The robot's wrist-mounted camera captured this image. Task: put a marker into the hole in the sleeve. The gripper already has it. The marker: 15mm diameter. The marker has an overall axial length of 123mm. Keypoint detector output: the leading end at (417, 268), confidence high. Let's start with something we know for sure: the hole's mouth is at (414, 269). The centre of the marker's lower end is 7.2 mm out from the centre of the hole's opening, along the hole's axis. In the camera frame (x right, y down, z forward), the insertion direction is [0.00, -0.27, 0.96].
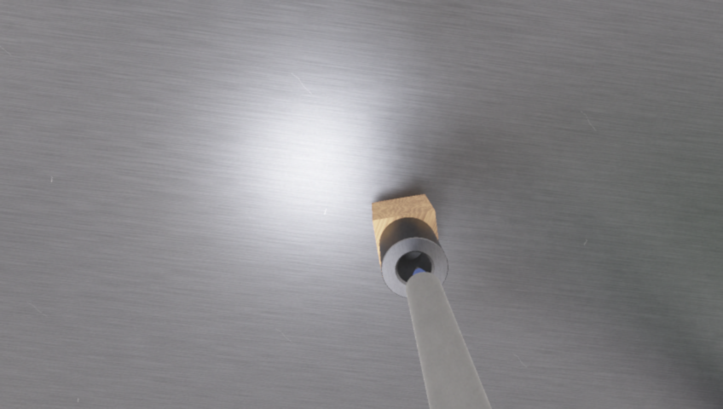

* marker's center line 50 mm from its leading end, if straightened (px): (437, 335)
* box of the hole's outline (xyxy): [397, 252, 432, 284]
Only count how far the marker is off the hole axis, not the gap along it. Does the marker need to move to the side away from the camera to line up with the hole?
Yes
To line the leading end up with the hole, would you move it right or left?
left
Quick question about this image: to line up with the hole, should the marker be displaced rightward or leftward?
It should be displaced leftward.
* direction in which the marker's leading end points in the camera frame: [0.00, -0.27, 0.96]
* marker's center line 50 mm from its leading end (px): (437, 335)
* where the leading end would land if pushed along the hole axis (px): (415, 261)
